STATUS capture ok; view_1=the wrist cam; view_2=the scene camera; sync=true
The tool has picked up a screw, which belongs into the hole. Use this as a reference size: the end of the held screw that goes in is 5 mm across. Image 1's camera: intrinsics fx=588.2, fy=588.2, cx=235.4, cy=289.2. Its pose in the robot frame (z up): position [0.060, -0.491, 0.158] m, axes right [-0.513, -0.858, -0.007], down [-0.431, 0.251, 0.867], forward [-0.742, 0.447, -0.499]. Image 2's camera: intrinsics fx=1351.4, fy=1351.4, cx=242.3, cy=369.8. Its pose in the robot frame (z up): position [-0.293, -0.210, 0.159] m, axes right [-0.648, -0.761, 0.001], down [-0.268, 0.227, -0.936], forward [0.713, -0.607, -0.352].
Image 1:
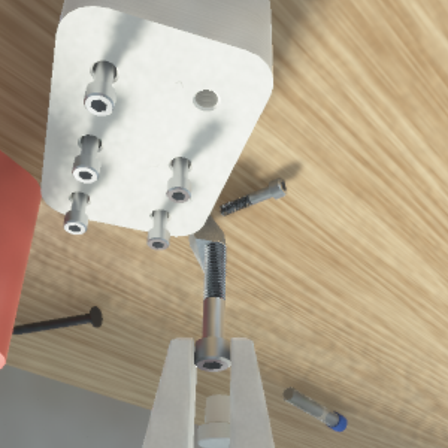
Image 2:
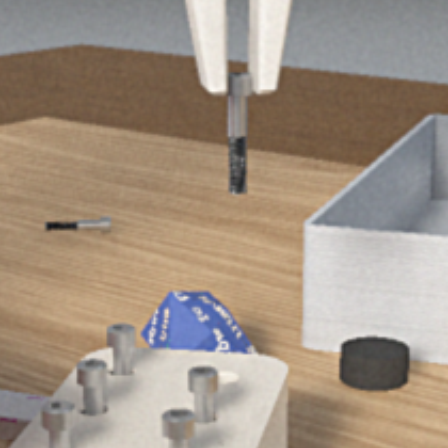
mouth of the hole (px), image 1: (206, 100)
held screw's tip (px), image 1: (215, 246)
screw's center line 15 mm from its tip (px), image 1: (214, 303)
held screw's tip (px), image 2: (237, 192)
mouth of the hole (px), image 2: (224, 377)
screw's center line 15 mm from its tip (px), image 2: (237, 134)
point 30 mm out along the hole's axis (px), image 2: (224, 268)
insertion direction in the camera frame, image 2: [0.00, 0.94, 0.35]
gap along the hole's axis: 49.6 mm
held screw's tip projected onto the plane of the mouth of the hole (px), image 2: (237, 374)
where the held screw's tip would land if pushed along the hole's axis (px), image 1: (220, 97)
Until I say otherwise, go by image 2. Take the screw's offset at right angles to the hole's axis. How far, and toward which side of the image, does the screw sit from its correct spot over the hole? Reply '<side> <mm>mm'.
right 3.5mm
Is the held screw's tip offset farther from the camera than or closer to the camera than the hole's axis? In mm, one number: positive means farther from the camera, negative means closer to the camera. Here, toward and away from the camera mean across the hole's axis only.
1.8
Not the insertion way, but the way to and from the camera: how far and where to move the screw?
1.8 mm closer to the camera
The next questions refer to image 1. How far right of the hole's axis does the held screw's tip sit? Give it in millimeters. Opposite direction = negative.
3.7
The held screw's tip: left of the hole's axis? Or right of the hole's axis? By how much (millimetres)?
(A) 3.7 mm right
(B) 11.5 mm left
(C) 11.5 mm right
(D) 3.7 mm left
A
